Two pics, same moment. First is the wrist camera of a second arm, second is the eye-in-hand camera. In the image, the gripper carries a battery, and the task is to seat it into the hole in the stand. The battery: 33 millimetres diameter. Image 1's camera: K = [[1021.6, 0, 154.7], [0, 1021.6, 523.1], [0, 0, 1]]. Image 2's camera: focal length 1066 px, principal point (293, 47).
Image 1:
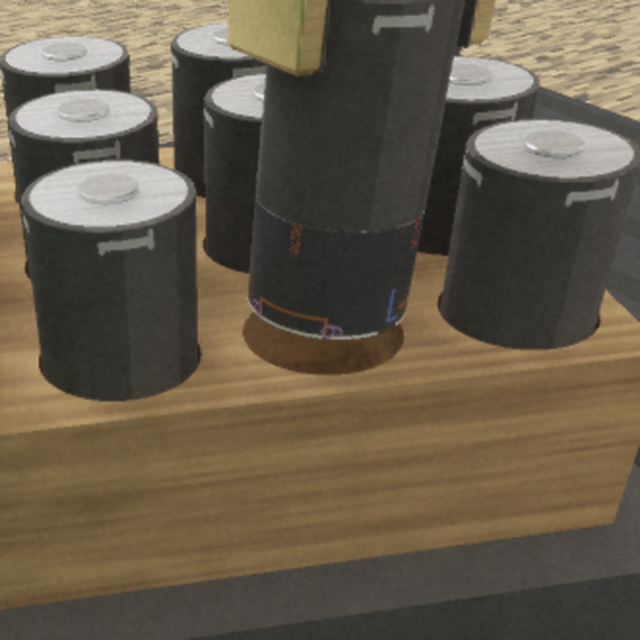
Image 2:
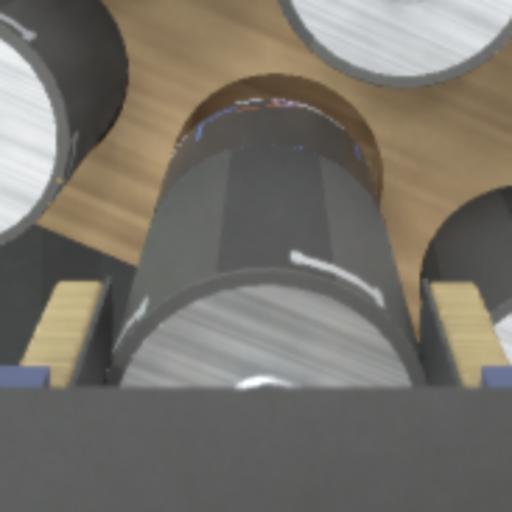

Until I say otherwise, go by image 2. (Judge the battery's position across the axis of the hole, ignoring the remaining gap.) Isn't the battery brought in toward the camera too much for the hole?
No
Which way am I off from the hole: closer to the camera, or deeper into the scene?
Deeper into the scene.
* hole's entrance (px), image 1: (322, 332)
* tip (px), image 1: (326, 302)
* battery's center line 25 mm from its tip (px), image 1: (341, 184)
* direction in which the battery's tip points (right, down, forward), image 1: [-0.02, 0.77, 0.63]
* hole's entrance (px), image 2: (276, 177)
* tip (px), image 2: (268, 202)
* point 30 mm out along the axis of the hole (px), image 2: (264, 252)
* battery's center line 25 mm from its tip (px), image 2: (267, 271)
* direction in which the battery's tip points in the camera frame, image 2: [-0.02, -0.22, 0.98]
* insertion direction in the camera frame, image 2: [0.04, -0.21, 0.98]
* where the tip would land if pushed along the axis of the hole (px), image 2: (271, 184)
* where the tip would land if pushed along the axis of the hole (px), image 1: (323, 335)
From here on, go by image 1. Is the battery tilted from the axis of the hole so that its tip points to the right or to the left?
left
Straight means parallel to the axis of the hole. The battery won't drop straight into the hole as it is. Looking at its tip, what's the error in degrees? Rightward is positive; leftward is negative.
-3°
